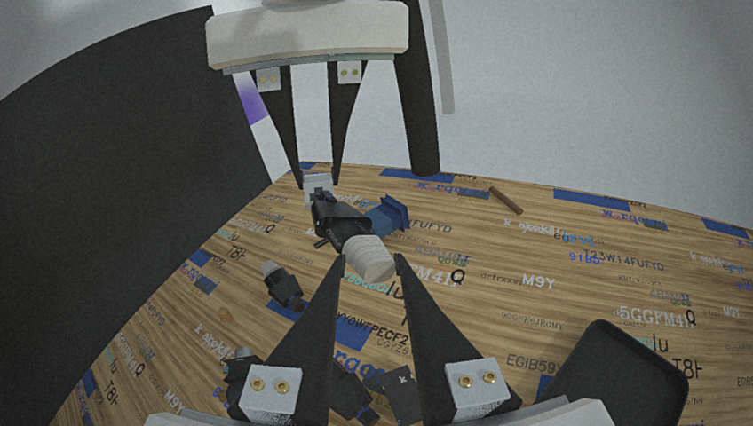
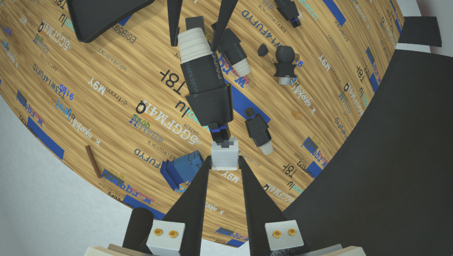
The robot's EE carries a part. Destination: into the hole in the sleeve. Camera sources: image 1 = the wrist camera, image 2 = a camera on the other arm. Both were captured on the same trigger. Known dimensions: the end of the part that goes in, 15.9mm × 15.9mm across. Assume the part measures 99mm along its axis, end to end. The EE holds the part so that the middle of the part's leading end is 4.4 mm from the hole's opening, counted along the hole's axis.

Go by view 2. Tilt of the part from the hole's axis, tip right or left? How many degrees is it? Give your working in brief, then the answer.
Tip at (222, 138)
50 mm back along its center line: (206, 87)
If it were straight, that would be at (221, 85)
The difference has a component of 16.0 px left
At about 1.21 px/mm, that's 16.0 / 1.21 = 13.2 mm
Its back end leans asin(13.2 / 50) = 15° that way, so its tip points right
Final answer: right, 15°
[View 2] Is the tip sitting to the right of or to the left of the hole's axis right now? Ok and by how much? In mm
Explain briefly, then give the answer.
Tip at (222, 138), hole at (225, 143)
Gap along the axis ≈ 4.4 mm
Pushed straight in, it lands at (222, 142)
Its miss has a component of 2.8 px left
Scale that way ≈ 1.06 px/mm
Offset = 2.8 / 1.06 = 2.6 mm
Final answer: left, 2.6 mm
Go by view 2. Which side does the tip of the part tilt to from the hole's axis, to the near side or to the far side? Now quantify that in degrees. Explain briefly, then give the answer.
If it were straight, the part would be seen about 59° from end-on
It's seen about 64° from end-on
Its back end leans 64 - 59 = 5° to the far side, so its tip points to the near side
Final answer: near side, 5°
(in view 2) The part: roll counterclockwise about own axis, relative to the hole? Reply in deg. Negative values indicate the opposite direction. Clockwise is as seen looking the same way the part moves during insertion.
-15
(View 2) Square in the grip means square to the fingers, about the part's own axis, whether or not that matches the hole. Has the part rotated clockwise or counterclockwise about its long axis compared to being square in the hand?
clockwise
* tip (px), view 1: (322, 198)
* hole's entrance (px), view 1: (319, 196)
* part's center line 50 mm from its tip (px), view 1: (345, 228)
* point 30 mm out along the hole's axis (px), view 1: (320, 211)
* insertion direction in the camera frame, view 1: [-0.21, -0.44, 0.87]
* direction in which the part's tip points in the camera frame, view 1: [-0.46, -0.45, 0.76]
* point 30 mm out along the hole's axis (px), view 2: (225, 113)
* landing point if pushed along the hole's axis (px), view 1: (322, 196)
